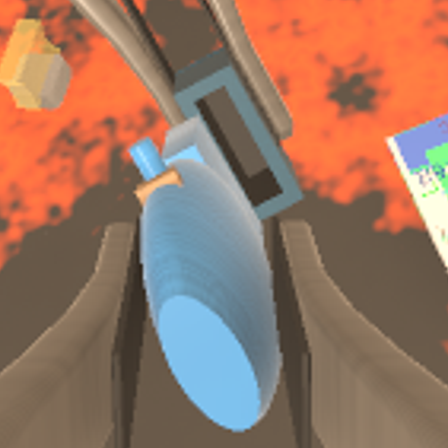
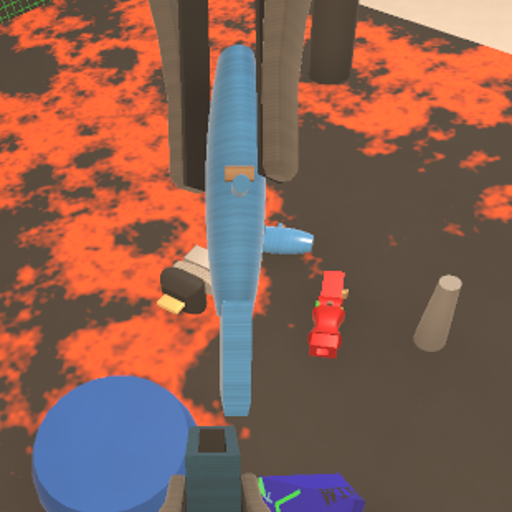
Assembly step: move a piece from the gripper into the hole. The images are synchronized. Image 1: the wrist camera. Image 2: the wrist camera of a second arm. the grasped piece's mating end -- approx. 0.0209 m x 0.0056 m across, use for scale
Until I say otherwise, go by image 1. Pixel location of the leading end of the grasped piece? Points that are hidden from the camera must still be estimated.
[214, 172]

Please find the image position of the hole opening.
[238, 147]

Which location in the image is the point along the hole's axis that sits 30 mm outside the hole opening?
[246, 195]

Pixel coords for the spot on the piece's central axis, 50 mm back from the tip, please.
[211, 284]

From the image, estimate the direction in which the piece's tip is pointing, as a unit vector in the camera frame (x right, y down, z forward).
[0.07, -0.14, 0.99]

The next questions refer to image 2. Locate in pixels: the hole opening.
[212, 439]

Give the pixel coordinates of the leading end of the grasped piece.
[233, 407]

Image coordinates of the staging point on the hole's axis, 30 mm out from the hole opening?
[208, 303]

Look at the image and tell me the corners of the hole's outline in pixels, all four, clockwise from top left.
[199, 428], [224, 428], [226, 452], [198, 452]

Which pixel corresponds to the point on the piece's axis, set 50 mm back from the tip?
[235, 171]

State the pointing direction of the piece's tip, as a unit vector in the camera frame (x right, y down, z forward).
[0.01, 0.99, 0.14]

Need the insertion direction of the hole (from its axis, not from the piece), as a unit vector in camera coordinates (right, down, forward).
[0.03, 0.99, 0.14]

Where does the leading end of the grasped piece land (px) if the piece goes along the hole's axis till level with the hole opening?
[234, 438]

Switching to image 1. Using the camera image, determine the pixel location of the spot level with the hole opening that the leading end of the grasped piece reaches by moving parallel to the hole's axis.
[214, 162]

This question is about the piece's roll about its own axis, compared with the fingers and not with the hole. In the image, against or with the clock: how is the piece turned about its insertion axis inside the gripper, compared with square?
against the clock

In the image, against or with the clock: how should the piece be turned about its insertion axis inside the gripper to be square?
with the clock

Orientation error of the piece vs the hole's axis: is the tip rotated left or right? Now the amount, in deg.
Right, 1 degree

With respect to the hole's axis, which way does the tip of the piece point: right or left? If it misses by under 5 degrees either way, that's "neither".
neither

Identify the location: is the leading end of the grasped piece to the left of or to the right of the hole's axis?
Left

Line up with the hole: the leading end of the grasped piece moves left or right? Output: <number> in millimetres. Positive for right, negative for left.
4.2

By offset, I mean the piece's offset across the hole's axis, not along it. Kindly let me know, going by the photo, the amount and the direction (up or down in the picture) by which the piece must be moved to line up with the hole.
Up, 2.7 mm

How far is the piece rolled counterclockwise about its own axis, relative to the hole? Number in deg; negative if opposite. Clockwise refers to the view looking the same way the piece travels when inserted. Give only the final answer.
1

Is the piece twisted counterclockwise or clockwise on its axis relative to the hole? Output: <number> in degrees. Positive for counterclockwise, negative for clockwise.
1

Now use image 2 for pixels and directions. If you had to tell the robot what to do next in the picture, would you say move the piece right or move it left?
I'd say move it left.

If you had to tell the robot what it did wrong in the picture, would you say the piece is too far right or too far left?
I'd say it's too far right.

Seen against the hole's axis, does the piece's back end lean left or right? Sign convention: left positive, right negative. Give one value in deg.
-1
